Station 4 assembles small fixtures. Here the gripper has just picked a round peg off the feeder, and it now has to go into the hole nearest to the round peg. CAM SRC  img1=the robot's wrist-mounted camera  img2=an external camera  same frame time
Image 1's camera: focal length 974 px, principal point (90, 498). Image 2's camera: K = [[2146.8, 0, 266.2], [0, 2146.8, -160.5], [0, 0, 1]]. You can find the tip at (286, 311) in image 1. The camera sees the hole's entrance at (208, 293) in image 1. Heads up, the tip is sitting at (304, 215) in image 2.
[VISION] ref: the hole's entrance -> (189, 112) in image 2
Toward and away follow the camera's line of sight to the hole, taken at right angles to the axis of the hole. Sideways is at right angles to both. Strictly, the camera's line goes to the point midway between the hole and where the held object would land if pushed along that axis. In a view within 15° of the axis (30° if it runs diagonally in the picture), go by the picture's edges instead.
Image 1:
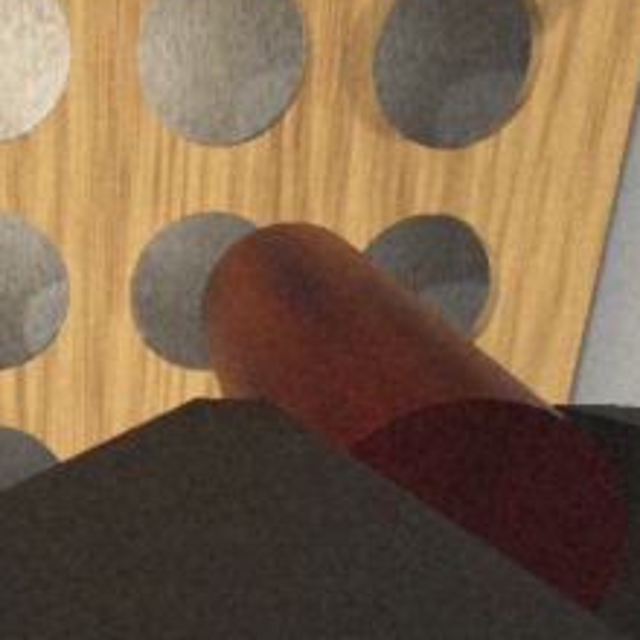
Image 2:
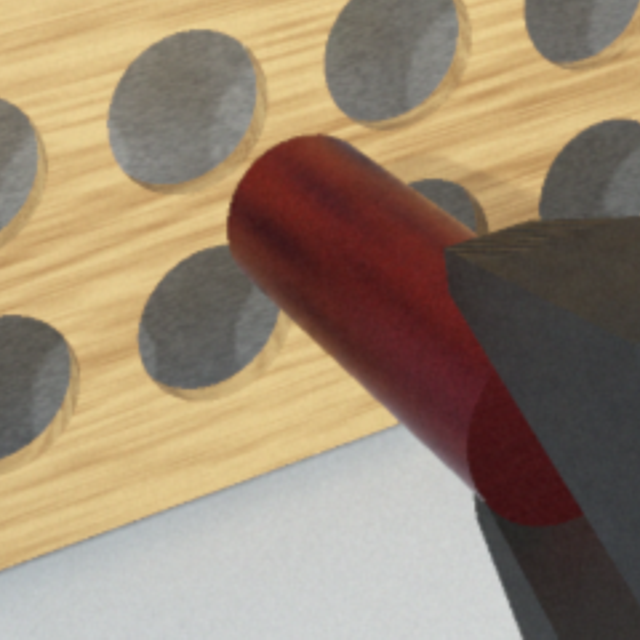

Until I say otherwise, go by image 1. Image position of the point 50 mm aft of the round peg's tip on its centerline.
(385, 454)
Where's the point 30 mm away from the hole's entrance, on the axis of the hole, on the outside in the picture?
(243, 340)
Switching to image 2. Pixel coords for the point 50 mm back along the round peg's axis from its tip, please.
(479, 359)
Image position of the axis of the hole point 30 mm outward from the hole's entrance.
(274, 187)
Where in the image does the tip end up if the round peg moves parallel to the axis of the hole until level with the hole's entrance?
(217, 139)
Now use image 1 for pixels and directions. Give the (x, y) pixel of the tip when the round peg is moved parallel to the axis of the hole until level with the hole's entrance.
(244, 269)
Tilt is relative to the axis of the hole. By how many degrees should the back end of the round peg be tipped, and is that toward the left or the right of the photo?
3.3°, toward the right.
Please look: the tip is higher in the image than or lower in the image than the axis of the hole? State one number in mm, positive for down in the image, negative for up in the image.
-3.9
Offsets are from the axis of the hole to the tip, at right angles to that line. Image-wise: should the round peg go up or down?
Down
